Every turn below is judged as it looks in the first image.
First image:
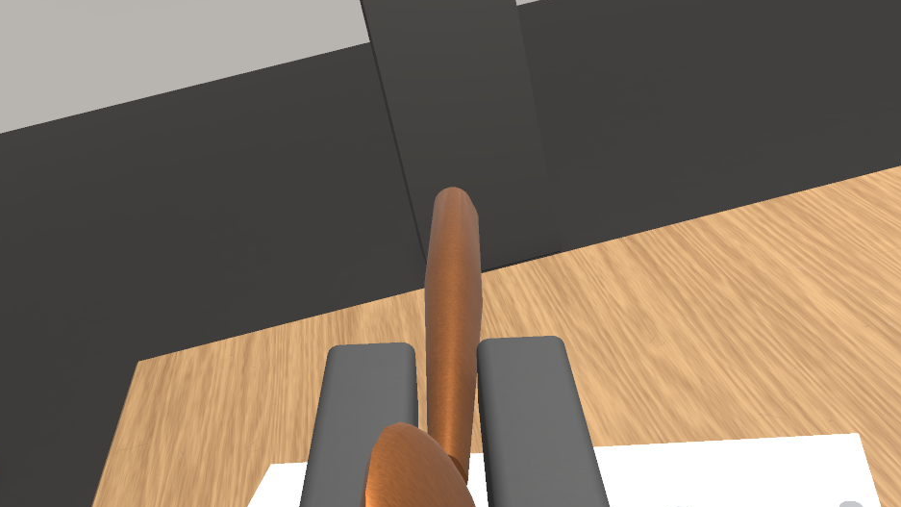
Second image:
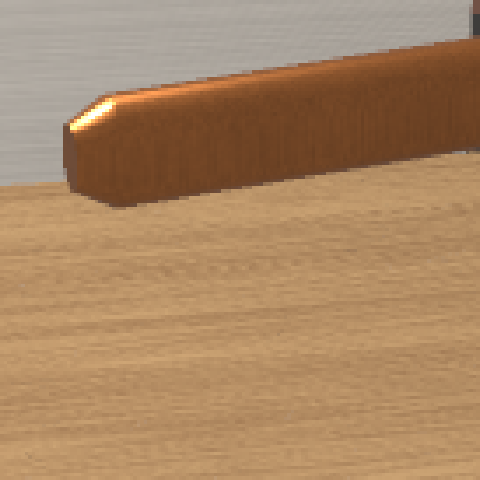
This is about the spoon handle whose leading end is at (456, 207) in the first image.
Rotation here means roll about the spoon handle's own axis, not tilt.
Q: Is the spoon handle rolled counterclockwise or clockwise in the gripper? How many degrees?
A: Counterclockwise, 25°
